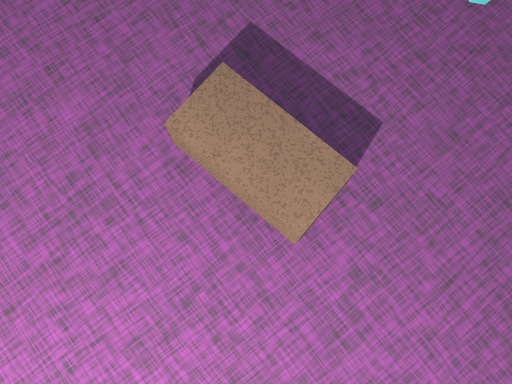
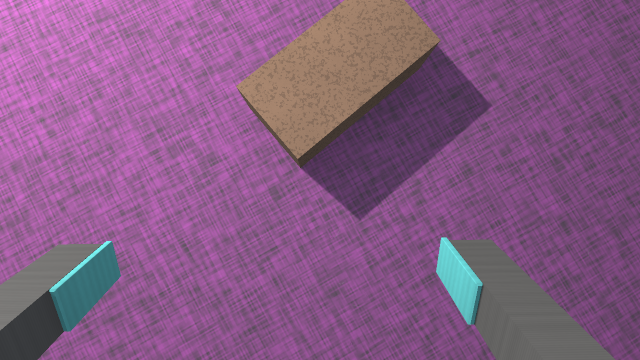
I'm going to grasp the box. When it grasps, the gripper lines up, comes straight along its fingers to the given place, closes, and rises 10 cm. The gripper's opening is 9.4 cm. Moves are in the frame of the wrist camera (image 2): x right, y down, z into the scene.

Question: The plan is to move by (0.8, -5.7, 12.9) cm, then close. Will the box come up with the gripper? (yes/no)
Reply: no
